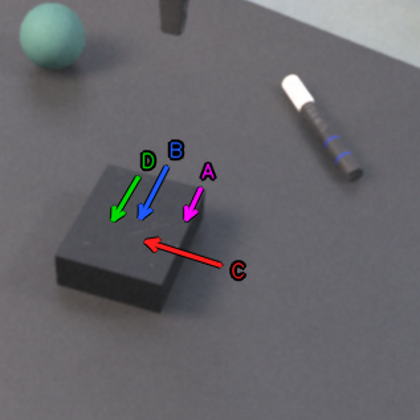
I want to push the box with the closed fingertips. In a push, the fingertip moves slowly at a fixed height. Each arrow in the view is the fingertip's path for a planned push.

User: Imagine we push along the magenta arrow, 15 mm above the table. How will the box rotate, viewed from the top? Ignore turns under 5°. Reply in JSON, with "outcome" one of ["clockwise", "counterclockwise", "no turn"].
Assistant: {"outcome": "clockwise"}
